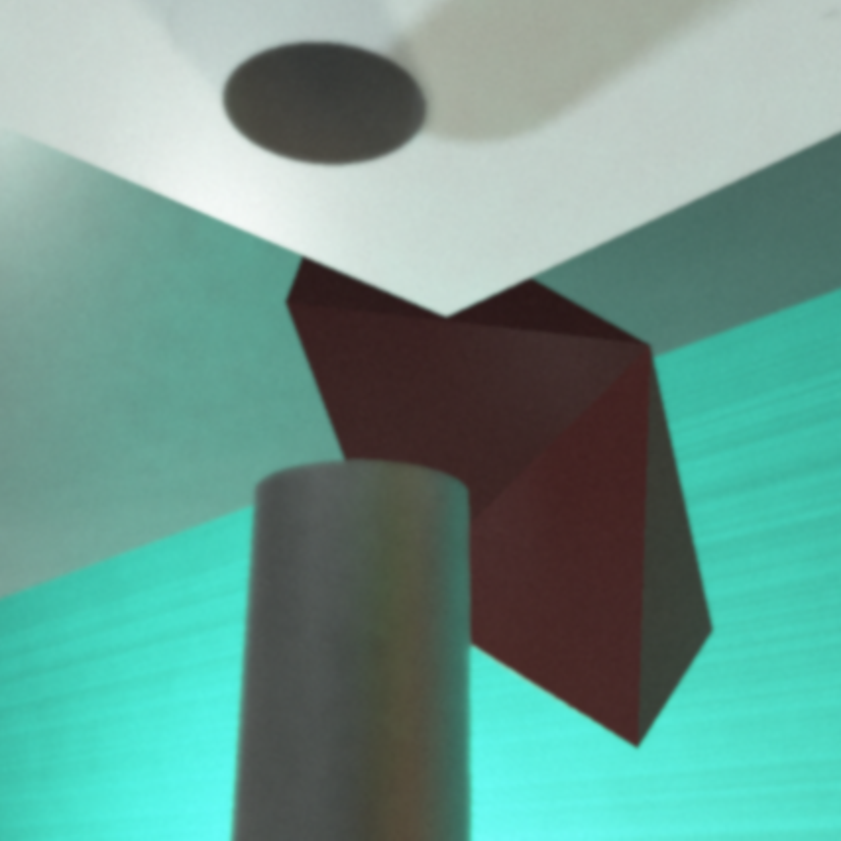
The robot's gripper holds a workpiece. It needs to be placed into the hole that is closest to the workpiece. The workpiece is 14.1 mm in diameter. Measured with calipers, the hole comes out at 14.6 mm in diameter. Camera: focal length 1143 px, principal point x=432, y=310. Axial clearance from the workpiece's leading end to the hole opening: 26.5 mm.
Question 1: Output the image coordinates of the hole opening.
x=324, y=108
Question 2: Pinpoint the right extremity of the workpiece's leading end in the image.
x=467, y=498
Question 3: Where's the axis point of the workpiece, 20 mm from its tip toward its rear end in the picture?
x=352, y=826
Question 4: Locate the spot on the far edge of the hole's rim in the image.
x=324, y=165
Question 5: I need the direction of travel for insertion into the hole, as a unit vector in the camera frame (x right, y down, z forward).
[0.00, -0.89, 0.45]
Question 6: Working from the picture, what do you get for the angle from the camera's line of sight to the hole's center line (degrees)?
53°
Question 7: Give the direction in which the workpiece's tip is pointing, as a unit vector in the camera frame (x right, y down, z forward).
[0.00, -0.89, 0.45]
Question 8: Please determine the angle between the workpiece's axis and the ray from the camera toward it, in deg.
72°
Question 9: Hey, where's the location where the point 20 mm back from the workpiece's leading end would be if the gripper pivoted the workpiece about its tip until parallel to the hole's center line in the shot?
x=352, y=826
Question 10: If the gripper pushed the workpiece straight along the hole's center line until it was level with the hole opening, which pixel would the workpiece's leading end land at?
x=371, y=163
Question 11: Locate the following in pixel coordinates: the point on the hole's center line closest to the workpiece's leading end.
x=306, y=461
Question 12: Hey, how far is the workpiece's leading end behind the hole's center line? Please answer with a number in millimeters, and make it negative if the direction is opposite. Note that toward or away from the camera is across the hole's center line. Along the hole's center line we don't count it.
6.6
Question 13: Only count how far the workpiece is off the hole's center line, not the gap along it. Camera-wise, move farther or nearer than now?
Nearer
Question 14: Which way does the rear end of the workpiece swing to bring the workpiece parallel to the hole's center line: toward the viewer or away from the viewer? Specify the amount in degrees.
0°
